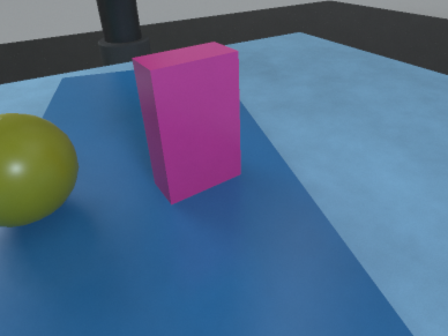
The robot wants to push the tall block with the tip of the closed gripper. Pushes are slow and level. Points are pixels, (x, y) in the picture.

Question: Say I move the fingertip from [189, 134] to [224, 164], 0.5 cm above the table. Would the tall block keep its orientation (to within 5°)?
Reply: No
